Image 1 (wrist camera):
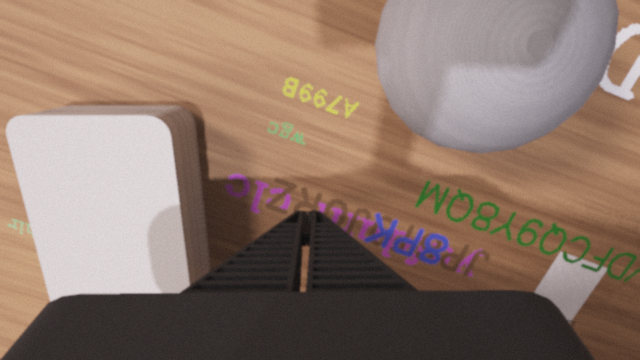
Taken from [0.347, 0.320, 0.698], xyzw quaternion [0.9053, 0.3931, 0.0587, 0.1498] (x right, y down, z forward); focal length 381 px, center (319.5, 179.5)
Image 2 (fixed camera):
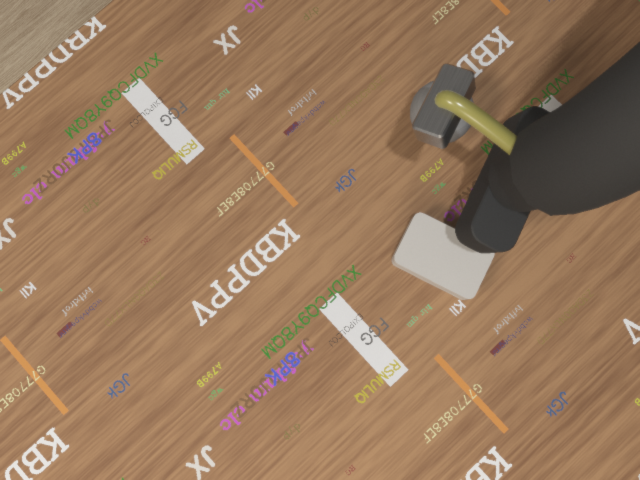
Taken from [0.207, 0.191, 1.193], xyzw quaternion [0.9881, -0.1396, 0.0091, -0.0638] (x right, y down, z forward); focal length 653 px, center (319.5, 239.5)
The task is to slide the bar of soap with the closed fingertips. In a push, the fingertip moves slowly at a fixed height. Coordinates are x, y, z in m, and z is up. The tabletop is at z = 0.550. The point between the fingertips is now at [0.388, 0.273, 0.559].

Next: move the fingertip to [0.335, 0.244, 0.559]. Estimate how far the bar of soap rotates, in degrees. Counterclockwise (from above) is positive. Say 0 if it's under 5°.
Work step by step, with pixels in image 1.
The push goes from [308, 216] to [158, 170].
In image 1, it goes mostly left.
The center of mass is at [124, 218]. Projected to the push's height, it's at [129, 214].
The push's line passes above the center of mass.
Pushing left, above the center of mass, turns it counterclockwise.
Answer: 19
